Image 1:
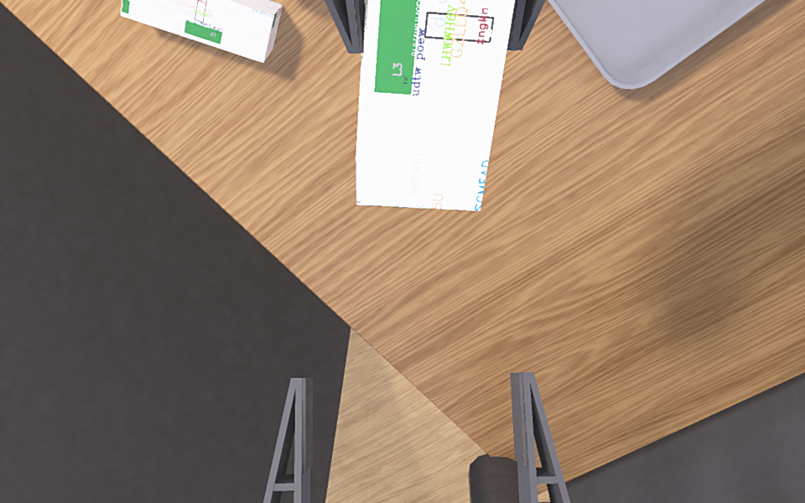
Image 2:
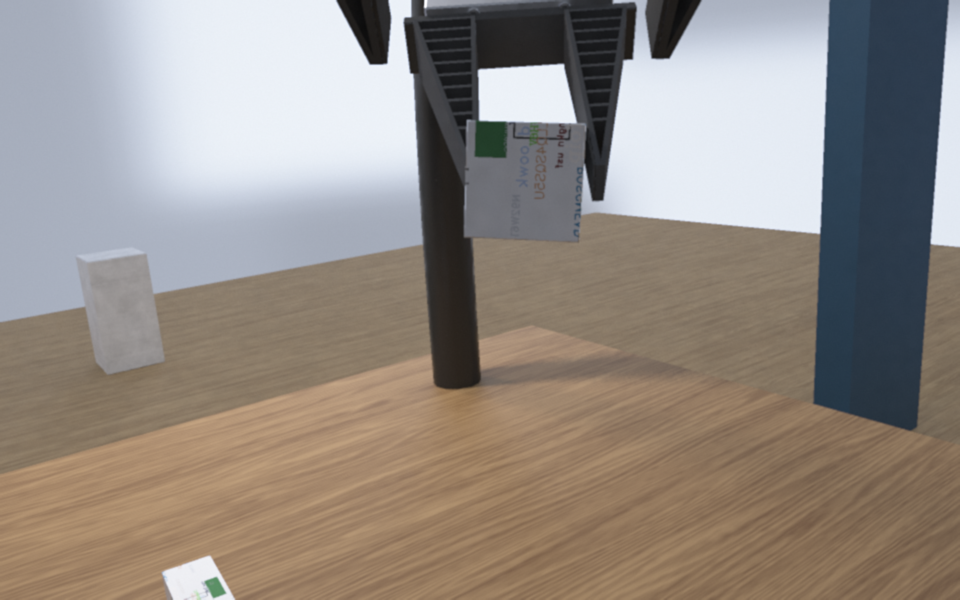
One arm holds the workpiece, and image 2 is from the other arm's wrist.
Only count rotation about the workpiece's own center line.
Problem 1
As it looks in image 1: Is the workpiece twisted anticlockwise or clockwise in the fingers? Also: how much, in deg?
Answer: Anticlockwise, 5°

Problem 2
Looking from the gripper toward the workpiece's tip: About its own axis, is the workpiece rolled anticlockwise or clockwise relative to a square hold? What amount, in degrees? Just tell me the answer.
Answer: Anticlockwise, 5°
